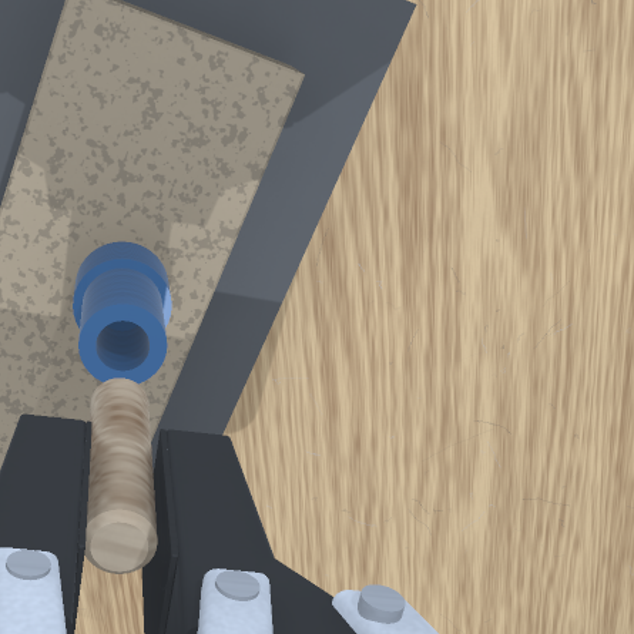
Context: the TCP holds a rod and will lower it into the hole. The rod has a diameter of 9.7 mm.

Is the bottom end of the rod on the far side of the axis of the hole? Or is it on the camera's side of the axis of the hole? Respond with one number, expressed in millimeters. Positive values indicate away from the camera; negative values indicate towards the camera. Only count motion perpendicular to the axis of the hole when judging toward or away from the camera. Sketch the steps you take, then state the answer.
Leading end at (119, 401), hole at (122, 346)
Gap along the axis ≈ 23.1 mm
Pushed straight in, it lands at (119, 350)
Its miss has a component of 4.2 px away from the camera
Scale that way ≈ 4.9 px/mm
Offset = 4.2 / 4.9 = 0.9 mm
So: 0.9

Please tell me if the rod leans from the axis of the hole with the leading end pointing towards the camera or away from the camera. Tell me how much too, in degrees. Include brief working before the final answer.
If it were straight, the rod would be seen about 25° from end-on
It's seen about 25° from end-on
Its back end leans 25 - 25 = 0°
So: 0°

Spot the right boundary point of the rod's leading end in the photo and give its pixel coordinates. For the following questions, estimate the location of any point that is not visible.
(141, 401)

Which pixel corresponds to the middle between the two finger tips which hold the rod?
(117, 489)

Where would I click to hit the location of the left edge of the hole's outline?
(95, 346)

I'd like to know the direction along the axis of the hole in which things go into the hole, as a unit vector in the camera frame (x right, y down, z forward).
[0.00, -0.40, 0.92]

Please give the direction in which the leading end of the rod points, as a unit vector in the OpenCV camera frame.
[0.00, -0.40, 0.92]

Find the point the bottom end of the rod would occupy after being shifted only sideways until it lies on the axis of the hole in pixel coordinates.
(123, 397)
